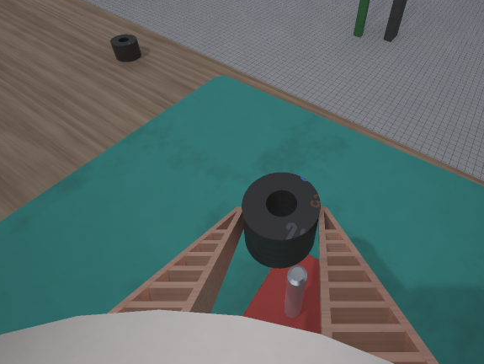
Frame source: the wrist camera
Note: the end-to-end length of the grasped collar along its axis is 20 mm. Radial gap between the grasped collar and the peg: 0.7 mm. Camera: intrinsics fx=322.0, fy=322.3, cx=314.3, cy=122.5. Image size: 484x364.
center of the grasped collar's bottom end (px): [280, 233]
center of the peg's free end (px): [297, 274]
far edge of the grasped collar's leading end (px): [283, 204]
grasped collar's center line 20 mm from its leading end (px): [281, 203]
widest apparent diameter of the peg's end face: 14 px
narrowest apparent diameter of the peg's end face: 14 px
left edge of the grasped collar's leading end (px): [245, 231]
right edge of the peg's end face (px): [304, 274]
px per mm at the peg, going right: 2.2
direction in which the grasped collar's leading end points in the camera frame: [-0.09, 0.74, 0.67]
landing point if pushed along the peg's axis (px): [278, 272]
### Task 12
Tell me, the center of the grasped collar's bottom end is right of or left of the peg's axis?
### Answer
left
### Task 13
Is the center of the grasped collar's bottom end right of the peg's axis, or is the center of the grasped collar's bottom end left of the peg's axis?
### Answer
left
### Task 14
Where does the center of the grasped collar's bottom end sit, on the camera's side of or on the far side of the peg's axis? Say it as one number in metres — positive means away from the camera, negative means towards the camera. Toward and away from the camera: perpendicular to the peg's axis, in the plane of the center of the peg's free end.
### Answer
0.000
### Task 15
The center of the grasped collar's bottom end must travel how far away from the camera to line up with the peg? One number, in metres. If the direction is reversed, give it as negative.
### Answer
0.000
